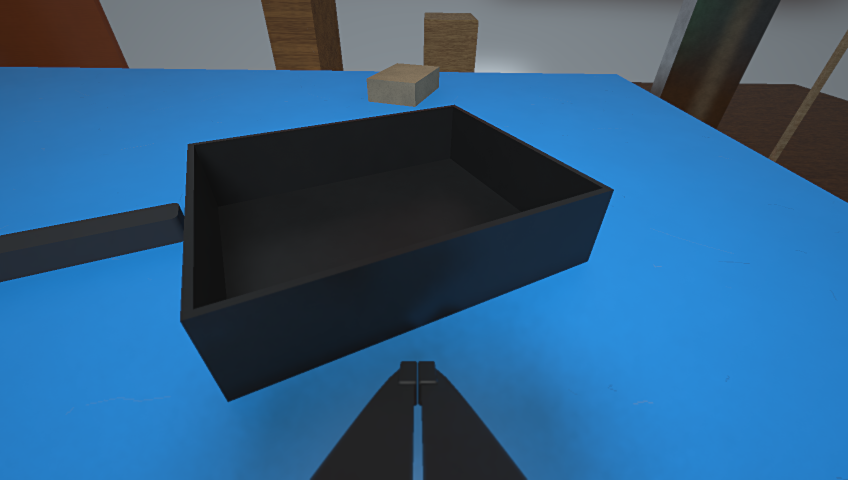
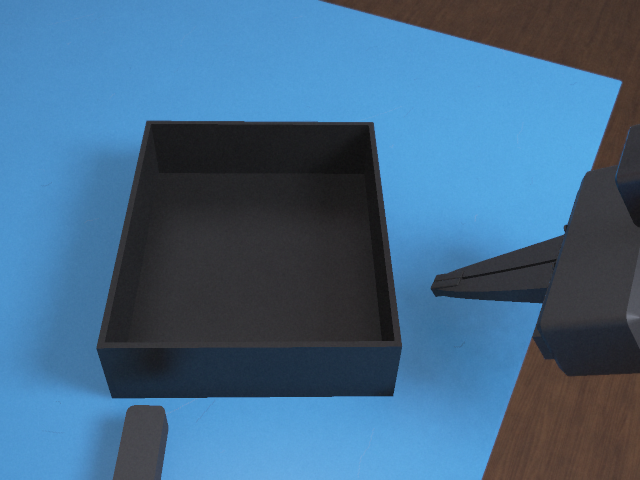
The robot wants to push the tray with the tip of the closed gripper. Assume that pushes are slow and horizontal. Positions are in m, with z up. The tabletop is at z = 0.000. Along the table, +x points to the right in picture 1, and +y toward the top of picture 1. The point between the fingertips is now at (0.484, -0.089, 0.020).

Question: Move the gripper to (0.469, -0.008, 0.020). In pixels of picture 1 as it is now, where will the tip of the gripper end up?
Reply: (393, 247)

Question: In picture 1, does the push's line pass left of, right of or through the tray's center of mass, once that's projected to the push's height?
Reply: Through it

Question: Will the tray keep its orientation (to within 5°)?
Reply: Yes

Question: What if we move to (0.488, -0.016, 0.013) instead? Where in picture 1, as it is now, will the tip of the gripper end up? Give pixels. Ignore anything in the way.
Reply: (426, 265)

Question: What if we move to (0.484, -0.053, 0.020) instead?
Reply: (418, 304)

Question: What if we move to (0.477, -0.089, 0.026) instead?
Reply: (398, 361)

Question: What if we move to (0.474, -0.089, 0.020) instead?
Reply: (392, 369)

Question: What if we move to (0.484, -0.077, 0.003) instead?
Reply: (418, 368)
